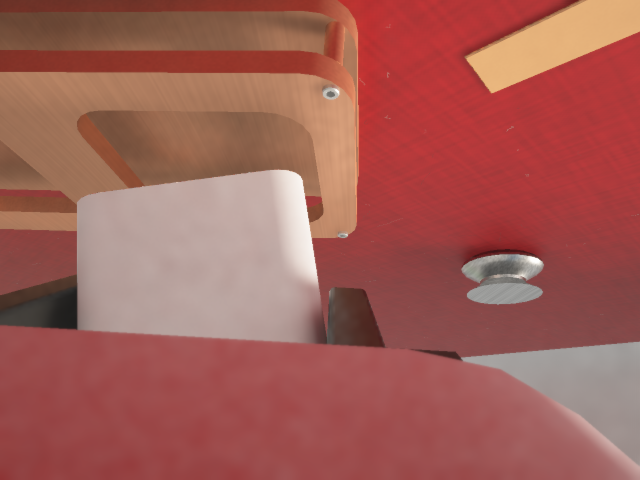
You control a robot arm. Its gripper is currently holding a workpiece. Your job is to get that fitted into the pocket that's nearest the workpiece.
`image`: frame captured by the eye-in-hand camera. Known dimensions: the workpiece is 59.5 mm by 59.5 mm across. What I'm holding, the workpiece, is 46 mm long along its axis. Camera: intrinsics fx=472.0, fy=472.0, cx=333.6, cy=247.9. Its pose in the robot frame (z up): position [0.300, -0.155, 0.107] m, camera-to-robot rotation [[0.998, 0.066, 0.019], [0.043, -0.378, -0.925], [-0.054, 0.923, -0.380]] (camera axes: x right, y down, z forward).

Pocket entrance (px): x=216, y=178
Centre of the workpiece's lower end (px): x=210, y=221
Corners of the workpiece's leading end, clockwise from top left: x=63, y=196, x=301, y=165, x=306, y=238, x=146, y=261
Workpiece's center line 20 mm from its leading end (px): x=215, y=283
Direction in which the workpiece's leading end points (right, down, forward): [-0.16, -0.94, 0.29]
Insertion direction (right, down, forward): [0.05, -0.92, 0.38]
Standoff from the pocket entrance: 16.0 mm
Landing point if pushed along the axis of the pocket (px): x=217, y=177
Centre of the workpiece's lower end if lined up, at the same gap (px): x=209, y=222
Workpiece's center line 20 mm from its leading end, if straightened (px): x=199, y=282
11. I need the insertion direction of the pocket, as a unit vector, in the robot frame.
[0.00, 0.00, -1.00]
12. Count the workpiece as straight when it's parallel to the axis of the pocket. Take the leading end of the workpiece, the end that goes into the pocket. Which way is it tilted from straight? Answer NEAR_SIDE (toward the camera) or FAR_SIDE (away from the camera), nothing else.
NEAR_SIDE
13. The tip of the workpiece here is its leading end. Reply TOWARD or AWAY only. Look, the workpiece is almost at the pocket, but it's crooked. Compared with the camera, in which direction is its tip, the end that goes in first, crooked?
TOWARD
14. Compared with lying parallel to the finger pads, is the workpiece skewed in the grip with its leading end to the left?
Yes
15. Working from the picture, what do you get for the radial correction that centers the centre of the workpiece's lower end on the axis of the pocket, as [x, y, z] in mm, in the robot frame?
[-0.4, -0.3, 0.0]
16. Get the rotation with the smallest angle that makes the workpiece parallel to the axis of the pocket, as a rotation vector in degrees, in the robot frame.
[-5, -13, 0]
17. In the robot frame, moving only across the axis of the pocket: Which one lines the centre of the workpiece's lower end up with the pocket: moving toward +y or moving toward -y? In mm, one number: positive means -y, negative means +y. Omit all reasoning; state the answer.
+0.3
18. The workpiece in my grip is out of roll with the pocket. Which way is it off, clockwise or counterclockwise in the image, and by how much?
Clockwise, by 5°.
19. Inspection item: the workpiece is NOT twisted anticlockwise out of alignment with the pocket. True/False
True
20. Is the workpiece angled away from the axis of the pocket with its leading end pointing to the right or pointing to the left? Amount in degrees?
Left, 13°
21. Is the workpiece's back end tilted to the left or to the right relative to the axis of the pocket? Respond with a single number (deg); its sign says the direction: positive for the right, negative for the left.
+13
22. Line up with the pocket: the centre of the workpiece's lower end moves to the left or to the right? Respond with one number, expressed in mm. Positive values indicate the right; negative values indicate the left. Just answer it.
-0.3
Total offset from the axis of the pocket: 0.4 mm
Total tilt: 13°
